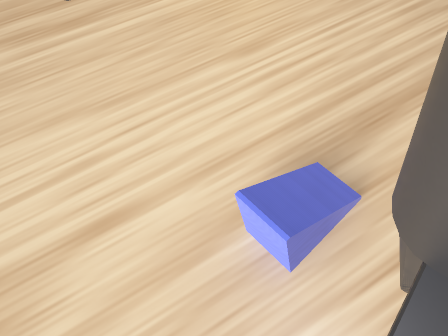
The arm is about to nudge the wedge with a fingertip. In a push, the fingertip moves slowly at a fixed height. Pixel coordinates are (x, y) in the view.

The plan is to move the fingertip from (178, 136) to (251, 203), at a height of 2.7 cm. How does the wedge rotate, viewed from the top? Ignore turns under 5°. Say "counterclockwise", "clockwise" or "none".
counterclockwise
